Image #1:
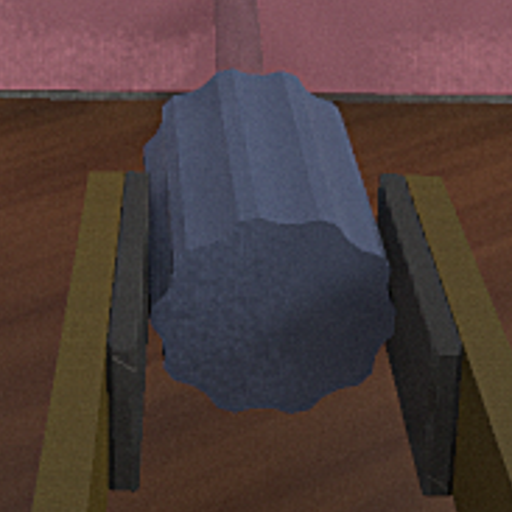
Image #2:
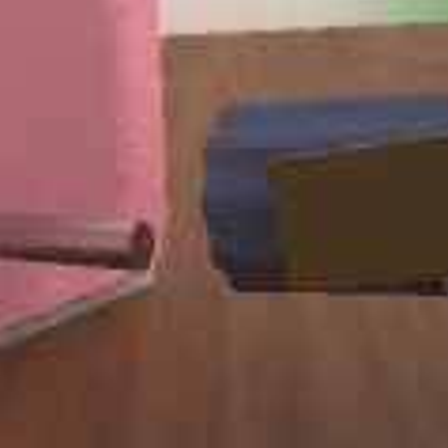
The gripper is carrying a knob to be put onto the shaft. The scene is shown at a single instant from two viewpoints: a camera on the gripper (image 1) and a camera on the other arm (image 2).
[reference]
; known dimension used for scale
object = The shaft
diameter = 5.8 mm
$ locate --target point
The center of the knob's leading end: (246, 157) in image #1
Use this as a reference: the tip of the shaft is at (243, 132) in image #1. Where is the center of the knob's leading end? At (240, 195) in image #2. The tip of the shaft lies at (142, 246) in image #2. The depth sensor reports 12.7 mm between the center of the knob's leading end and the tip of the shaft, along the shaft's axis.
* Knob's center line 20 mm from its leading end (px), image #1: (271, 296)
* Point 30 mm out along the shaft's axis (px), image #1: (256, 339)
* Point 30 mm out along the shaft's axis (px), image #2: (397, 266)
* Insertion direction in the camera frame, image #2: [-0.79, -0.01, 0.62]
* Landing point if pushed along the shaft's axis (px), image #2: (137, 189)
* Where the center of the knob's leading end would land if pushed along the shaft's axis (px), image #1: (241, 83)
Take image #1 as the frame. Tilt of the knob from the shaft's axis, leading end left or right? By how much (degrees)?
Left, 3.8 degrees
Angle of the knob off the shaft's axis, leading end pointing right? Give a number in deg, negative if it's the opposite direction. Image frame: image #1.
-3.8
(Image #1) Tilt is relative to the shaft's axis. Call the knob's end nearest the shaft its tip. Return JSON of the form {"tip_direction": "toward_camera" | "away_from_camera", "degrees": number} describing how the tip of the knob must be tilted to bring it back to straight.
{"tip_direction": "toward_camera", "degrees": 3.0}
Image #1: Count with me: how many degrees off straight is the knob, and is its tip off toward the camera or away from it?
3.0 degrees, away from the camera.
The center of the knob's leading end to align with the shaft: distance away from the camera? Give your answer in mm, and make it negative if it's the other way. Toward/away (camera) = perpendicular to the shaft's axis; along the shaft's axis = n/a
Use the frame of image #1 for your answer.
+7
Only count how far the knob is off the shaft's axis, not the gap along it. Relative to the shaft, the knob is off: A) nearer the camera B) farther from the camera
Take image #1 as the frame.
A
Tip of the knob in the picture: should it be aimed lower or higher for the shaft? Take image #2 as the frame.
higher
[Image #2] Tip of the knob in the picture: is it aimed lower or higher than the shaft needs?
lower
